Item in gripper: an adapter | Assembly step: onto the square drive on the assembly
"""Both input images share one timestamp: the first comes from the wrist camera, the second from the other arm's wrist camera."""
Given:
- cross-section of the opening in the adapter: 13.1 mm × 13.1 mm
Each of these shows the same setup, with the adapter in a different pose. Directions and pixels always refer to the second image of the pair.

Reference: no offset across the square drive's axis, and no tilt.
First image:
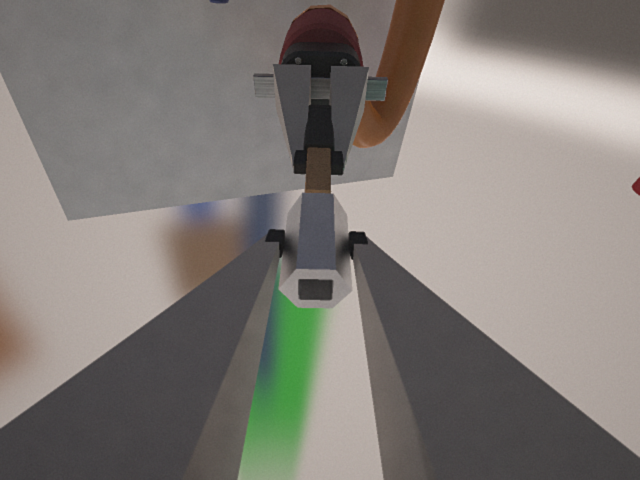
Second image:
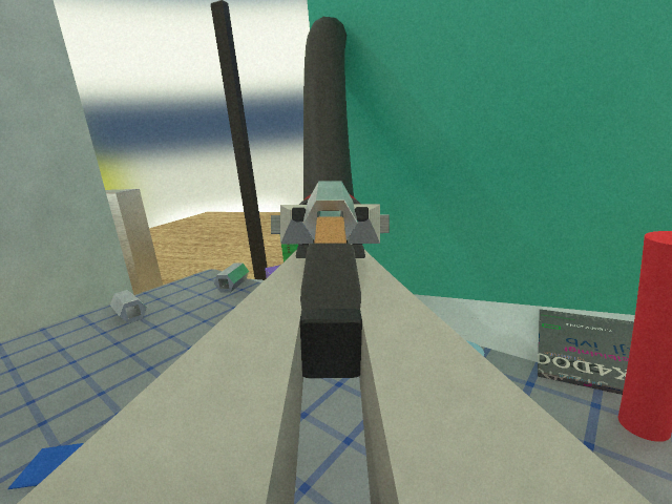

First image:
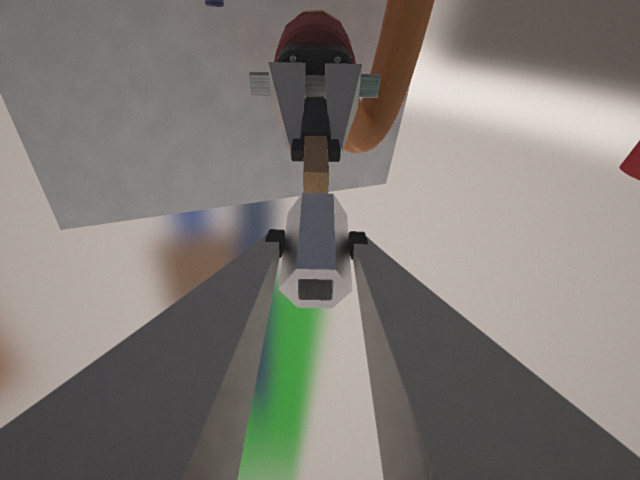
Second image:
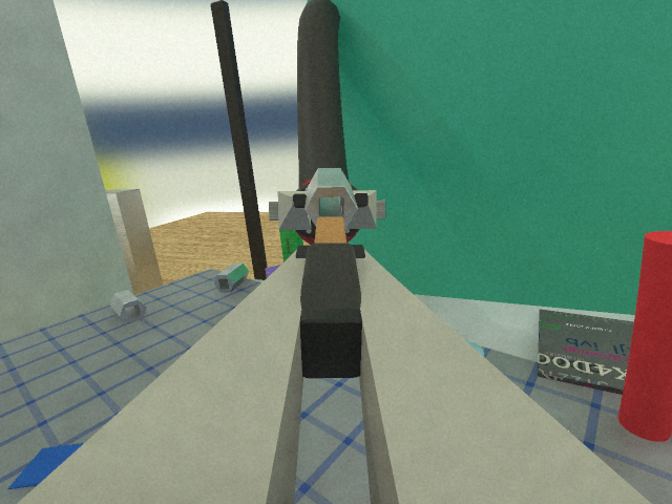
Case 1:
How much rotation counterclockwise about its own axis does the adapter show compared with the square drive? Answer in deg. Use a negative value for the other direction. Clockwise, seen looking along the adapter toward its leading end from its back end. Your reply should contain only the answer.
0

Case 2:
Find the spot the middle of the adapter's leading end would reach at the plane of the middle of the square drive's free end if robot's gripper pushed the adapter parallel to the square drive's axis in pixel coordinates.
[331, 219]

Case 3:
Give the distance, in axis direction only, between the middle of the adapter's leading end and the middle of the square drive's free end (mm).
17.5 mm
